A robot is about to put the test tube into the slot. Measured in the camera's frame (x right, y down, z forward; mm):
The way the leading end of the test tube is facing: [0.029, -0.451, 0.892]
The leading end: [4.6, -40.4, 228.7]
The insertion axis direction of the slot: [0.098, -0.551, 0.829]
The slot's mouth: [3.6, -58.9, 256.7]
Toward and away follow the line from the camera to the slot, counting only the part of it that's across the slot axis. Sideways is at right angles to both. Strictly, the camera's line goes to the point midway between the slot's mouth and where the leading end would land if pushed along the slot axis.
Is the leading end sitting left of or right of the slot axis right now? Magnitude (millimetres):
4.2 mm right
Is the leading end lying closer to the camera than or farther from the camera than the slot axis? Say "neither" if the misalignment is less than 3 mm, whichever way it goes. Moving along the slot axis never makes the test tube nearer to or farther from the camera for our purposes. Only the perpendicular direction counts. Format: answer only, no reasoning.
neither
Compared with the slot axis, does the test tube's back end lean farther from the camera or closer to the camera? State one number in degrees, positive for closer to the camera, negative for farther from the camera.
7.4
